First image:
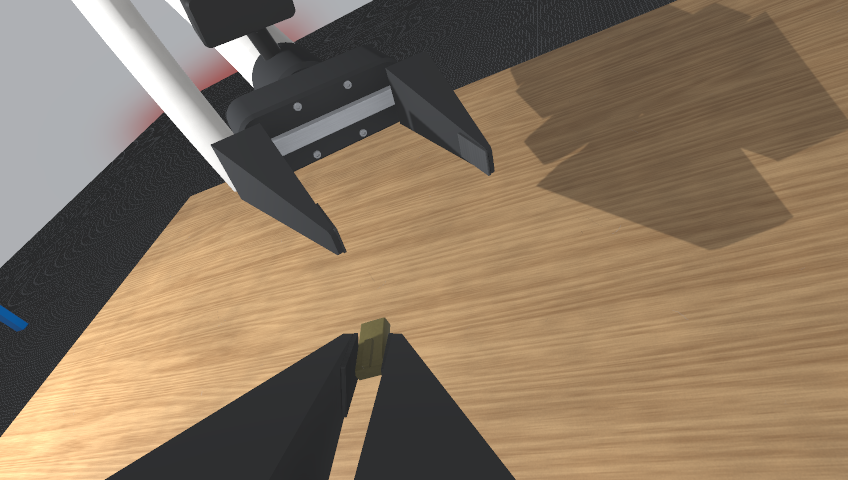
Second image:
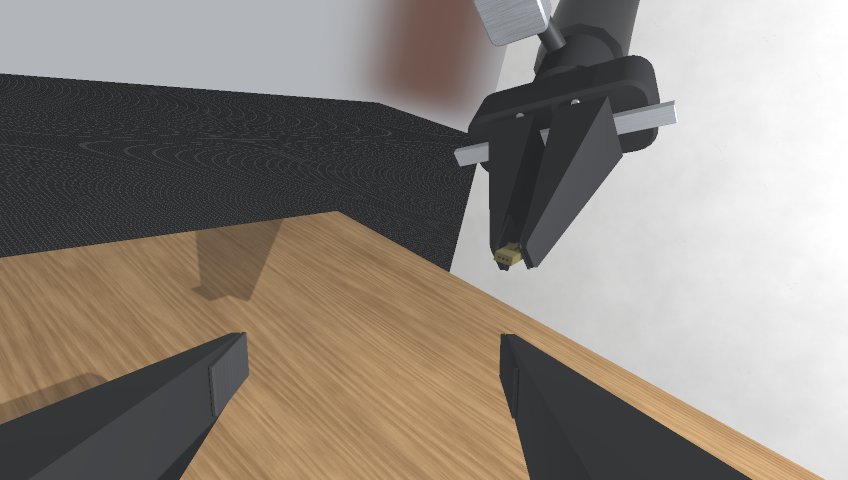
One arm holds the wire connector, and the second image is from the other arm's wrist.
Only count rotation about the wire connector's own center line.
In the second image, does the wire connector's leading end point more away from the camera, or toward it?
Toward
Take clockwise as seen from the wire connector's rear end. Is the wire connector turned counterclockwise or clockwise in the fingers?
Counterclockwise
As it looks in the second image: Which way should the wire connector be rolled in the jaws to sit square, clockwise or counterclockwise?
Counterclockwise
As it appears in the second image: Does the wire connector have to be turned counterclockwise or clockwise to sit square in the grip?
Counterclockwise
